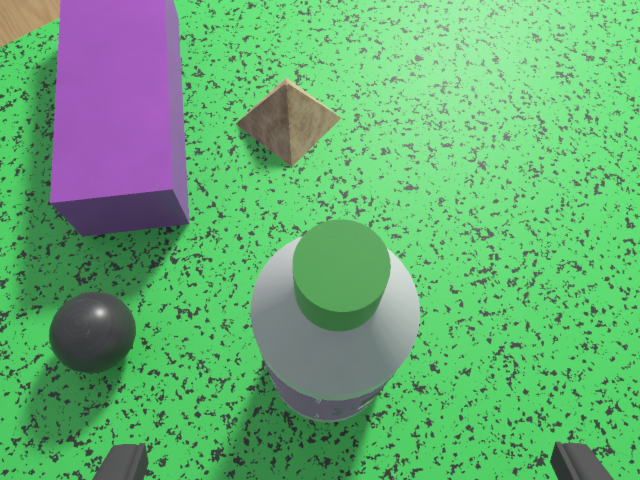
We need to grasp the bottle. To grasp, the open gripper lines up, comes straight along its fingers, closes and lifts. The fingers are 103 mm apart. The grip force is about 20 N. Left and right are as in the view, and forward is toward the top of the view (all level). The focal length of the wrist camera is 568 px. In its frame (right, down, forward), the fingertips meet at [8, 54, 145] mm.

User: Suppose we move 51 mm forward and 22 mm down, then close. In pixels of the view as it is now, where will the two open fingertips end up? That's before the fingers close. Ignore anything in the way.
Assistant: [183, 286] and [500, 286]

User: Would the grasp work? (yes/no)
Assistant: yes
